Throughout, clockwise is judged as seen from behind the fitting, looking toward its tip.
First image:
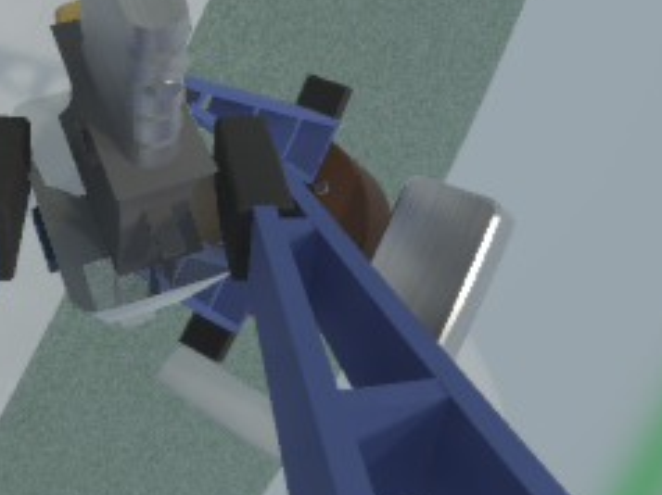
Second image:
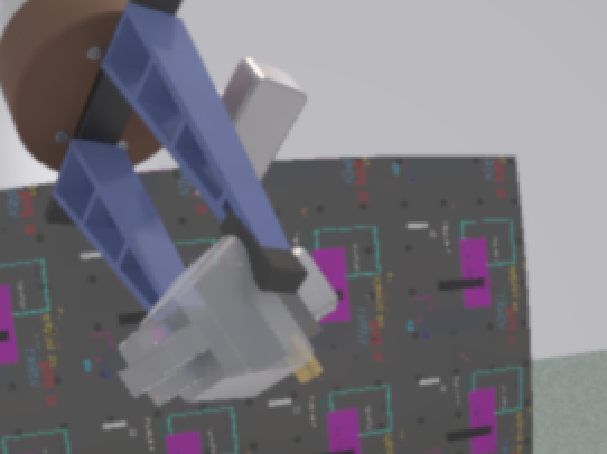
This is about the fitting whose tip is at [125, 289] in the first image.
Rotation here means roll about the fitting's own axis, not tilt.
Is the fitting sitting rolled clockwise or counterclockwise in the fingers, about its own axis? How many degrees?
Counterclockwise, 18.7 deg
